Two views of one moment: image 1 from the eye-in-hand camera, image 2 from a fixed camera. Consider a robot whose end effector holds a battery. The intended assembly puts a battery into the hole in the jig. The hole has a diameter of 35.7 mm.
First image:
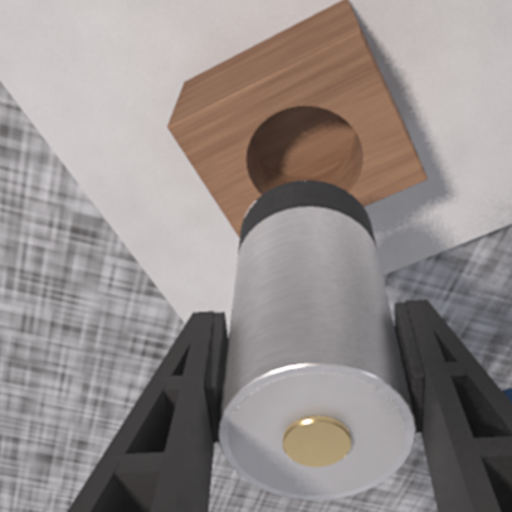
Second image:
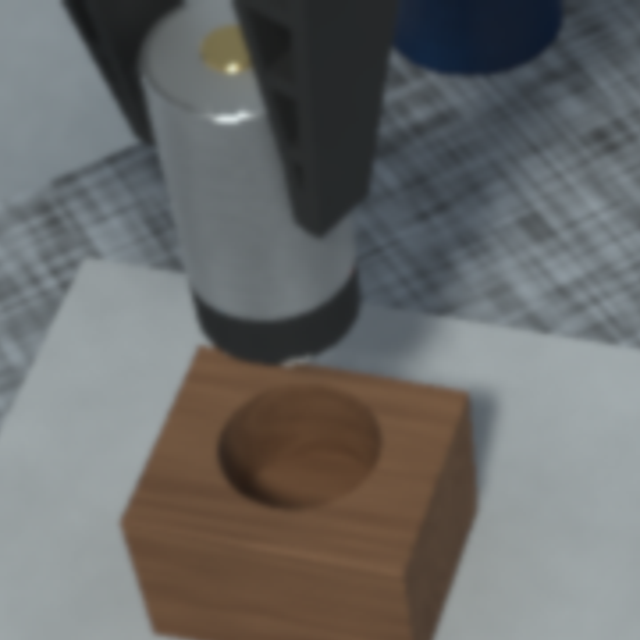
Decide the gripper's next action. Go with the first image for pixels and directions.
Move the battery 1.0 mm right. Then slide it straight in.
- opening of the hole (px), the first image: [304, 160]
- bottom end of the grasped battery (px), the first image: [306, 237]
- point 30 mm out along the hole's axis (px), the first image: [308, 211]
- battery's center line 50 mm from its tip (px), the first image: [314, 389]
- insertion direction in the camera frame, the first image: [0.00, -0.50, 0.87]
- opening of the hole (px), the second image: [299, 445]
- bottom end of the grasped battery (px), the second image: [279, 305]
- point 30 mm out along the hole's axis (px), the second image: [281, 346]
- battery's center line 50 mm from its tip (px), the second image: [242, 102]
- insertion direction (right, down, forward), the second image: [0.03, 0.51, 0.86]
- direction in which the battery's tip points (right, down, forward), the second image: [0.03, 0.50, 0.86]
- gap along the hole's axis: 41.6 mm
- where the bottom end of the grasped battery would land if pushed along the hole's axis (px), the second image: [304, 445]
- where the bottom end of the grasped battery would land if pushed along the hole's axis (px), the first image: [301, 162]
